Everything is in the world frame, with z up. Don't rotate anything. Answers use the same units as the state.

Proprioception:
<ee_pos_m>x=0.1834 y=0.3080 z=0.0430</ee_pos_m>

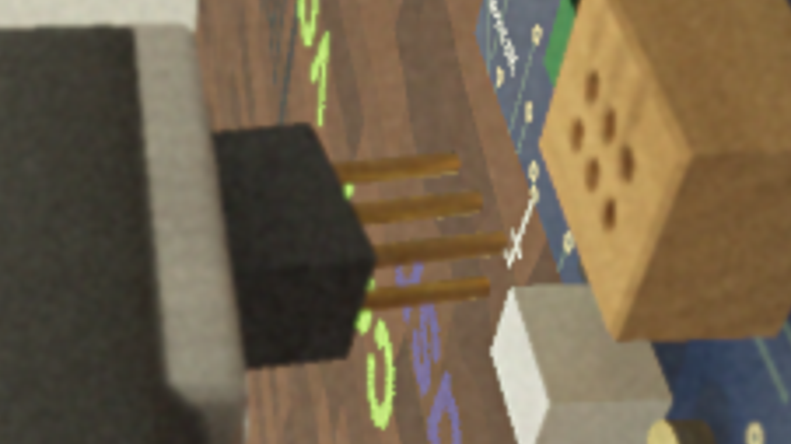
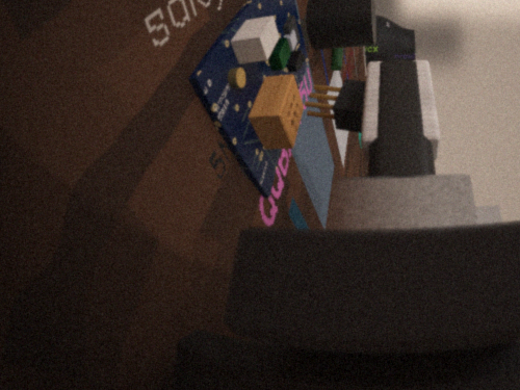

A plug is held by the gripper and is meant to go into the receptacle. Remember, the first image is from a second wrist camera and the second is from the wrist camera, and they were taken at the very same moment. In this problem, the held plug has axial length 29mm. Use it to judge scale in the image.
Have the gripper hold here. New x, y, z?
x=0.1834 y=0.3080 z=0.0430
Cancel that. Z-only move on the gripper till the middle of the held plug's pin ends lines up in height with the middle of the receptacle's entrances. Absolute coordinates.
x=0.1834 y=0.3080 z=0.0363
